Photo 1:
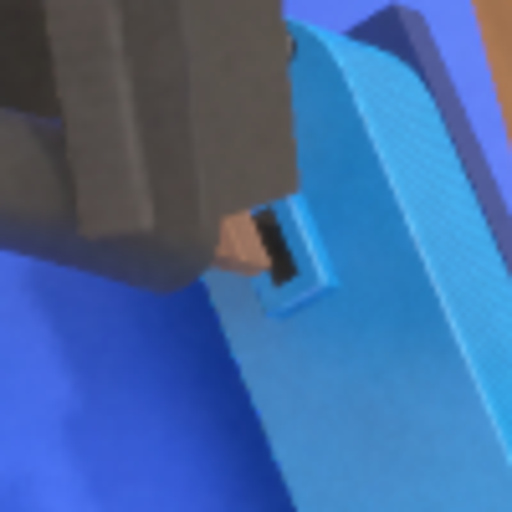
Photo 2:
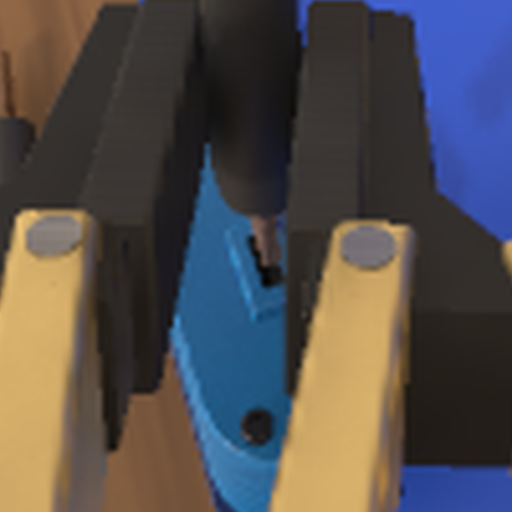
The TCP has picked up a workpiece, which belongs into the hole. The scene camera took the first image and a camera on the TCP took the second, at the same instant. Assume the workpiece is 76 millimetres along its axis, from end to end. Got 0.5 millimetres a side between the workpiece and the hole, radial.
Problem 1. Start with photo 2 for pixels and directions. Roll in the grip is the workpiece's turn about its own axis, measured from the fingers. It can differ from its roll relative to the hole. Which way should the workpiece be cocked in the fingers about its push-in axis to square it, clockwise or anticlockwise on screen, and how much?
clockwise, 23°

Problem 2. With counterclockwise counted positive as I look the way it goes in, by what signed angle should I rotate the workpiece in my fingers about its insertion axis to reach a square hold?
-23°
